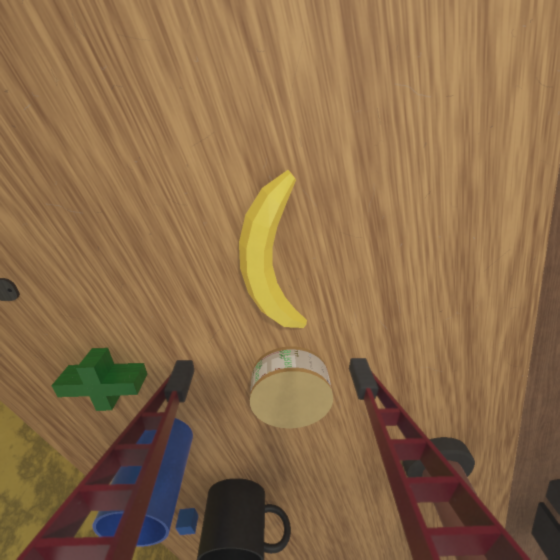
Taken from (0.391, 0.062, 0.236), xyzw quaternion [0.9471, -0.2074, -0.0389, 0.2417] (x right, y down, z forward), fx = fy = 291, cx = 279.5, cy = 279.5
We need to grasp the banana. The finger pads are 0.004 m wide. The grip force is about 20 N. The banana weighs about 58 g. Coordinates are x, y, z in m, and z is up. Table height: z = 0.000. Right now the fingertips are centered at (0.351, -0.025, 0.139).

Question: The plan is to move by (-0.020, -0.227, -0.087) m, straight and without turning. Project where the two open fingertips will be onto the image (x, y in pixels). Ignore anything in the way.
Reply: (312, 453) and (377, 452)

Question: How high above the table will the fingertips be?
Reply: 0.052 m

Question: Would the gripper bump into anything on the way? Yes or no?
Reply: No
